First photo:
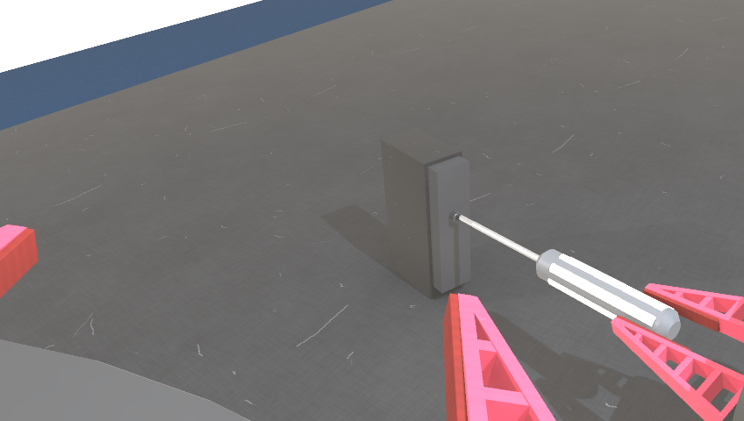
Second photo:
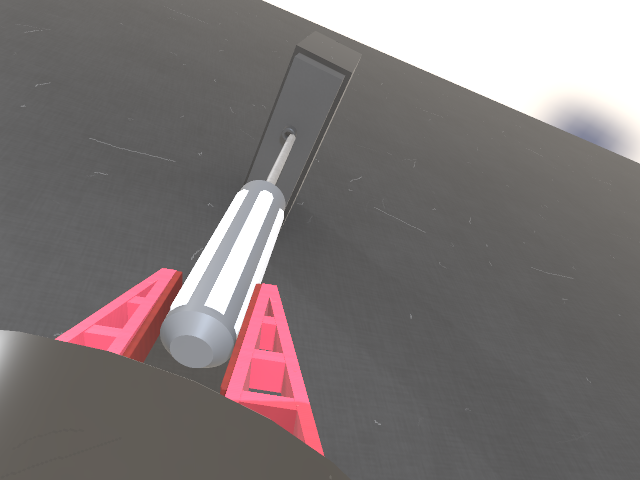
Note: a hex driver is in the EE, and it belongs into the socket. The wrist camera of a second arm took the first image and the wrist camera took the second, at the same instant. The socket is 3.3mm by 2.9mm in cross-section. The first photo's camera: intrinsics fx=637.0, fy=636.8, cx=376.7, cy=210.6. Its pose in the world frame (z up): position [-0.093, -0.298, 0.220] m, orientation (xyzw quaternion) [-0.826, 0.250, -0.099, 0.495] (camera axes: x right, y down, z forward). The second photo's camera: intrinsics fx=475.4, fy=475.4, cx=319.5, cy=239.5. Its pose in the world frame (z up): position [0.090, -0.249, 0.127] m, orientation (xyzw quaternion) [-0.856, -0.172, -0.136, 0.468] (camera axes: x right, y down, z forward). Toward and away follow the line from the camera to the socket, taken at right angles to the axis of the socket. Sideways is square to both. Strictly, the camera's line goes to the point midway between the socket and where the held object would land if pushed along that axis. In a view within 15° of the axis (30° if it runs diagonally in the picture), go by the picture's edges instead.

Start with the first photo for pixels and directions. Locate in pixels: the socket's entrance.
(457, 218)
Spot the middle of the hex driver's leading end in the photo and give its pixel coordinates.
(460, 217)
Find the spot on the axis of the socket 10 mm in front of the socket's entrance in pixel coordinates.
(469, 226)
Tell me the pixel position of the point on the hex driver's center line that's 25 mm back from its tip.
(495, 235)
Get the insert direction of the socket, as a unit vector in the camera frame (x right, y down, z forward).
[-0.51, -0.39, 0.77]
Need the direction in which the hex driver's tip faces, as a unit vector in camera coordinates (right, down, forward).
[-0.56, -0.34, 0.75]
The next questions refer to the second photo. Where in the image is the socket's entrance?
(288, 135)
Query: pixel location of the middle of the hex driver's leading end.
(291, 137)
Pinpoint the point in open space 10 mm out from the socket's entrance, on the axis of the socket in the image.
(282, 143)
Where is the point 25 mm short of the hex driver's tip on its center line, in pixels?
(281, 160)
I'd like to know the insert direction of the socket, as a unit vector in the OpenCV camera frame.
[0.17, -0.50, 0.85]
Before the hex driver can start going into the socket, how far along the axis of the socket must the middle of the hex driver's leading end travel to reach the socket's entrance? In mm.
0.2 mm
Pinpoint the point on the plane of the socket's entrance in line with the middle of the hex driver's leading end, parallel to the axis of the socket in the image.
(292, 137)
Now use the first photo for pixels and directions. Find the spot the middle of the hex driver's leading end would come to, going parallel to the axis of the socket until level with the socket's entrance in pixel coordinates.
(460, 217)
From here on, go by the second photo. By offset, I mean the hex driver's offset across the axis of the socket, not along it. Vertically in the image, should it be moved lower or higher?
Higher
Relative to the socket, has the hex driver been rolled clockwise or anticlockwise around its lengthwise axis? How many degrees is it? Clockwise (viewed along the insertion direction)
Hard to tell from this view: probably between 7° clockwise and 24° anticlockwise. I'd look again from closer, or from another side.
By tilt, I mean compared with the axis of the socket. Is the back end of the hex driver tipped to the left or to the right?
right
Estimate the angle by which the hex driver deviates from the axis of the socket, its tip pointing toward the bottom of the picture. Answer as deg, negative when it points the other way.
0
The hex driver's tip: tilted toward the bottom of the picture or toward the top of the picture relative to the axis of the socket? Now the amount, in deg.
0°
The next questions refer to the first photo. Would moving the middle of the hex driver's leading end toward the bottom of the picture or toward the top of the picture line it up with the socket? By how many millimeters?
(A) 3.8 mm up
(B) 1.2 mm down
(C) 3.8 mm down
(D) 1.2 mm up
B
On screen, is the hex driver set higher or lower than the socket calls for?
higher
